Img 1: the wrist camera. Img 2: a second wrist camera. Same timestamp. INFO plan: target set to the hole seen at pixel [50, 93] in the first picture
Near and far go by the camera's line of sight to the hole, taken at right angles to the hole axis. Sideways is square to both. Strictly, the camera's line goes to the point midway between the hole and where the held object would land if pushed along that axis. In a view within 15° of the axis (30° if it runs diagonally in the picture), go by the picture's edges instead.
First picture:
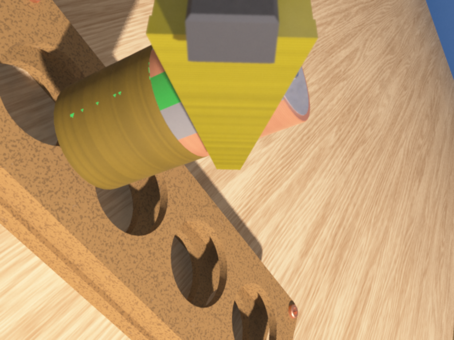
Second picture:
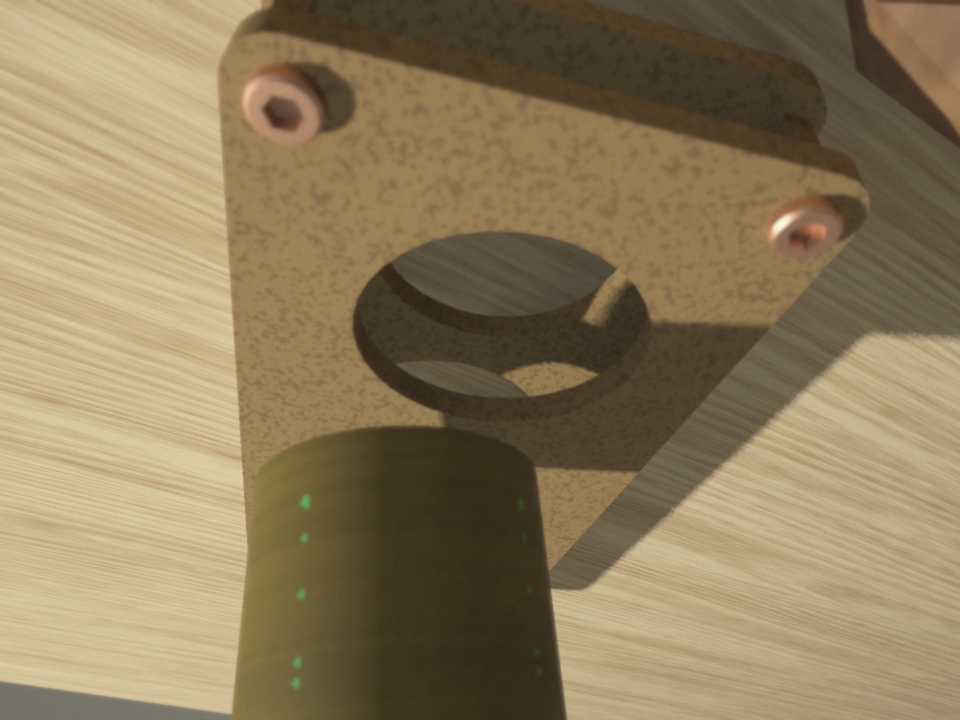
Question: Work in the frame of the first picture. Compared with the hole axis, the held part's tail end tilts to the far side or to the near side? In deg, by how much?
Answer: far side, 9°
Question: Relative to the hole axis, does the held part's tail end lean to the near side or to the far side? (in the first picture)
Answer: far side
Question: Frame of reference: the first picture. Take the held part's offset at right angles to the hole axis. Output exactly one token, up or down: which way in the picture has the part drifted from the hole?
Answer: down
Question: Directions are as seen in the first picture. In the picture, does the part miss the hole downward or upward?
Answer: It misses downward in the picture.
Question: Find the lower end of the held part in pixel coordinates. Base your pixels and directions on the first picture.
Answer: (96, 136)
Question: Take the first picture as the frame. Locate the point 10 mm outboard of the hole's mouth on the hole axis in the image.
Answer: (70, 81)
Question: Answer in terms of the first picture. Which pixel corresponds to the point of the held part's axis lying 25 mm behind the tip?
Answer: (164, 107)
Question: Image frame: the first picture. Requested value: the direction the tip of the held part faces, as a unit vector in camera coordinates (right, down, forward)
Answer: [-0.86, 0.29, 0.41]
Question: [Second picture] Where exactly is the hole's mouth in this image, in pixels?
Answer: (500, 342)
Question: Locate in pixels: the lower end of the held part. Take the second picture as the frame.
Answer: (399, 484)
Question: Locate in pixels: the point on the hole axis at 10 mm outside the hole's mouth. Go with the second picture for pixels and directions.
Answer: (498, 416)
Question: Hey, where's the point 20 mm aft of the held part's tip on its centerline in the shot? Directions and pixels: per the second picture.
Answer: (401, 664)
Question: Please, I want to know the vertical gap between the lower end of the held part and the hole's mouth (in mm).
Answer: 11.7 mm
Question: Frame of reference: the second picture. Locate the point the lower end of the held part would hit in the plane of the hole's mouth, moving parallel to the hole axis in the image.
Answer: (409, 403)
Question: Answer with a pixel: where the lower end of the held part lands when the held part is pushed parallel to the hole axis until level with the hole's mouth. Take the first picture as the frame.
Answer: (71, 147)
